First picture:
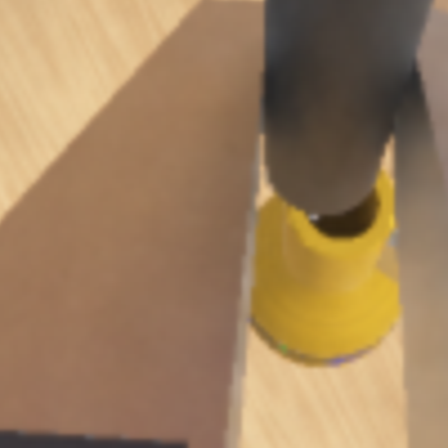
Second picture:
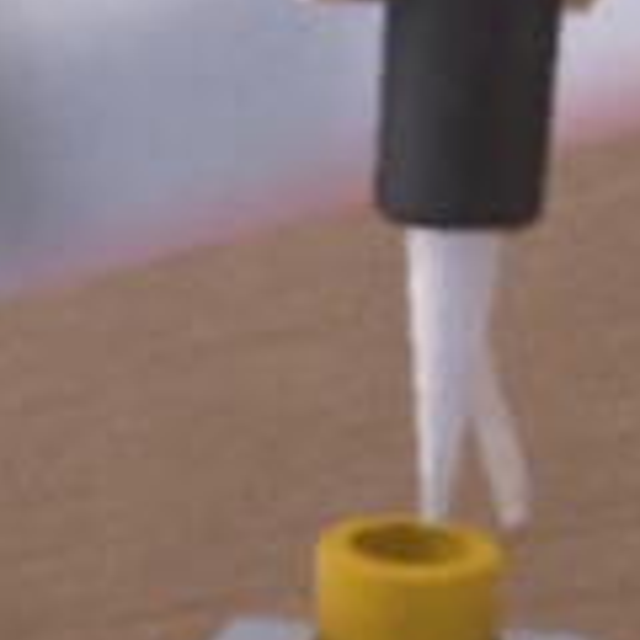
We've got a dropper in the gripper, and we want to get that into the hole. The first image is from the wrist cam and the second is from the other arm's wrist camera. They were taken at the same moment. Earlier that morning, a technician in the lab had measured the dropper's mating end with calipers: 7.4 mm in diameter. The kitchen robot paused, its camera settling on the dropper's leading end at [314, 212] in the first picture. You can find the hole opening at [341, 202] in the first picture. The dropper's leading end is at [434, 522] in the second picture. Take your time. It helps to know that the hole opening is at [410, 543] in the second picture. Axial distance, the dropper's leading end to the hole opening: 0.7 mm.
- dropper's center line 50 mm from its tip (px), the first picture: [334, 78]
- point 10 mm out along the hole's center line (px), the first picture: [346, 181]
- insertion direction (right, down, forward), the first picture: [-0.01, 0.43, 0.90]
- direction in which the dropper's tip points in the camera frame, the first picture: [0.00, 0.43, 0.90]
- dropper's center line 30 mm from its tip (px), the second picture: [464, 129]
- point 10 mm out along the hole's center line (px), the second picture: [418, 418]
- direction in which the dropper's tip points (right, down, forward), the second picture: [-0.04, 0.93, 0.35]
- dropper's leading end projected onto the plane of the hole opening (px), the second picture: [434, 531]
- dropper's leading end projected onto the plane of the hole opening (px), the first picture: [313, 213]
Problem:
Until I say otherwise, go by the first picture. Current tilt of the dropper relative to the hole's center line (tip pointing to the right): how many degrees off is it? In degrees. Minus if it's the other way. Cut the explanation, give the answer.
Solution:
0
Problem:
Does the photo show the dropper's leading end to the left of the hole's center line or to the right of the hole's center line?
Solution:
left
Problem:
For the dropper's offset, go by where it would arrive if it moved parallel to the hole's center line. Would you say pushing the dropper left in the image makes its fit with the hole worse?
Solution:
Yes
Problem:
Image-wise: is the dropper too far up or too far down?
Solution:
Too far down
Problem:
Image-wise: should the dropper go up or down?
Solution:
Up
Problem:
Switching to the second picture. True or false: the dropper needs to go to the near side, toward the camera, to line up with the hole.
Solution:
True
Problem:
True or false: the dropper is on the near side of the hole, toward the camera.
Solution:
False
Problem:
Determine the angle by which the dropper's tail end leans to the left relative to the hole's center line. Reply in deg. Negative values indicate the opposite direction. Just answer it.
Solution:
0
